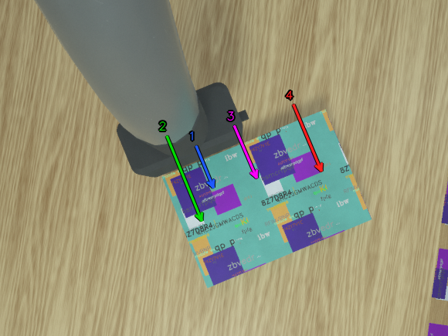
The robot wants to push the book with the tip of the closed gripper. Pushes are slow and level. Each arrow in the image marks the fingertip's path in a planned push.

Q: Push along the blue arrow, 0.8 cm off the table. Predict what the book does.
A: It slides, and turns counterclockwise by about 15° (seen from above).
